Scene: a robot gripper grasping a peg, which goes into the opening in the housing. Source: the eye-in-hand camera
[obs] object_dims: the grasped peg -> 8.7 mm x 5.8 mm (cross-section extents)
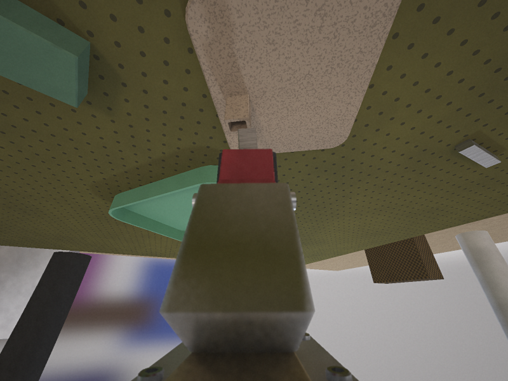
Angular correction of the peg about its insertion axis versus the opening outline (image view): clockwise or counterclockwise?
counterclockwise
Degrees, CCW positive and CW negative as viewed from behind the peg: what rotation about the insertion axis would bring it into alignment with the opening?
7°
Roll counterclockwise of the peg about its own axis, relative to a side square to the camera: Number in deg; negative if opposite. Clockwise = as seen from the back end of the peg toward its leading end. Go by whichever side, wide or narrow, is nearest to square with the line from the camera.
-1
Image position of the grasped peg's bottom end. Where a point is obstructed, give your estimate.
[247, 133]
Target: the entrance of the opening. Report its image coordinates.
[237, 126]
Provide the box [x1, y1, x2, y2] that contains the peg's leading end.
[237, 127, 256, 138]
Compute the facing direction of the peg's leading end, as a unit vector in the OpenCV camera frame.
[-0.08, -0.86, 0.50]
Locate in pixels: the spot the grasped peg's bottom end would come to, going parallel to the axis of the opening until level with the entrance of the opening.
[247, 126]
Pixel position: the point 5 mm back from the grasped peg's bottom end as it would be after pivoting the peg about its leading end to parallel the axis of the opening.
[246, 140]
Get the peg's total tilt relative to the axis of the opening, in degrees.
4
